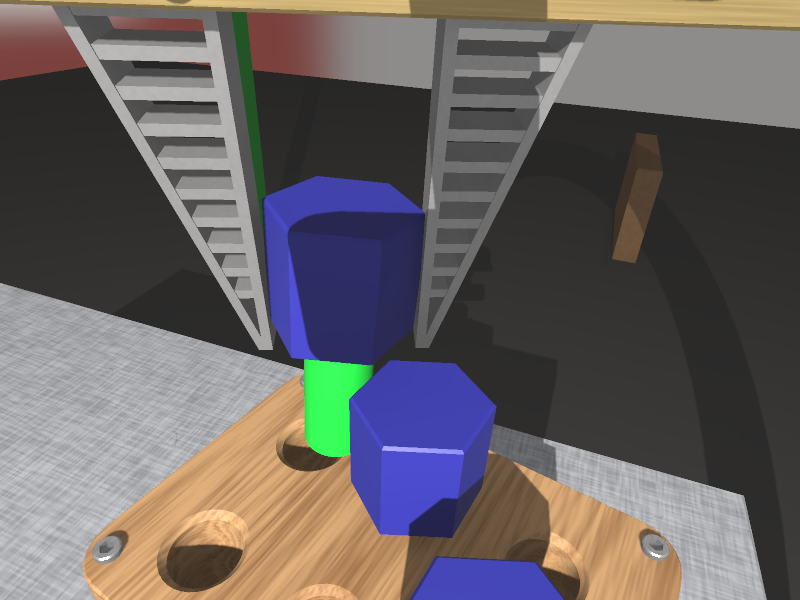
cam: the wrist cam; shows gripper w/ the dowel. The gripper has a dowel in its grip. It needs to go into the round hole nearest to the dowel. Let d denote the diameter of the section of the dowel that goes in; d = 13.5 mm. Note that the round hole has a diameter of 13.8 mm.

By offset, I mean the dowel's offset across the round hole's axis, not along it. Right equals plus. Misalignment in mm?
5.4 mm
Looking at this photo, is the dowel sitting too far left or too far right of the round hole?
It's sitting too far right.
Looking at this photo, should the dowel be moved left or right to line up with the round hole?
It should be moved left.
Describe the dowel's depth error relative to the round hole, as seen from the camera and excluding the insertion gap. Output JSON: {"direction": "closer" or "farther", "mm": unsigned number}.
{"direction": "closer", "mm": 5.8}
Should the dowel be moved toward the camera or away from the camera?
away from the camera
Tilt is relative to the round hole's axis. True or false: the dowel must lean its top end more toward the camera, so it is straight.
False
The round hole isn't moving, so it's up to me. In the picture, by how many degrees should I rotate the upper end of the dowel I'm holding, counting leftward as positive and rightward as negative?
3°
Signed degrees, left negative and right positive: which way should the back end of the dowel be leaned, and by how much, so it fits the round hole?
-3°
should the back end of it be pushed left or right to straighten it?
left
